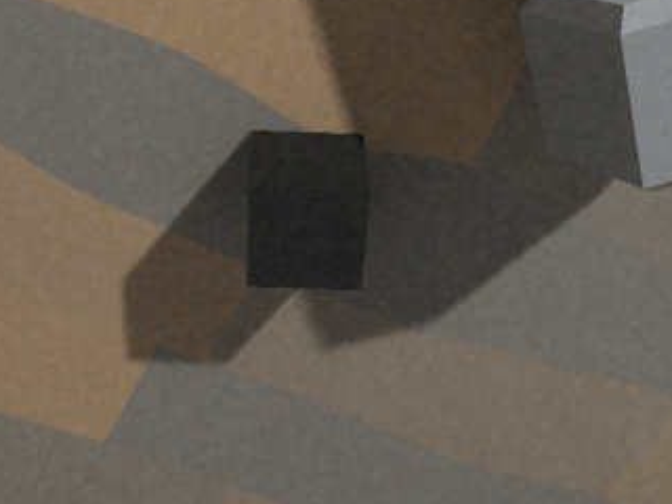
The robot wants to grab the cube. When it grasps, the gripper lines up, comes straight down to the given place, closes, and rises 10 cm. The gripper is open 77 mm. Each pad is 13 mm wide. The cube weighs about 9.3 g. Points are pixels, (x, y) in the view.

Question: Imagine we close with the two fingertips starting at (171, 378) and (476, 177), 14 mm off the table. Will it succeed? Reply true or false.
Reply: false
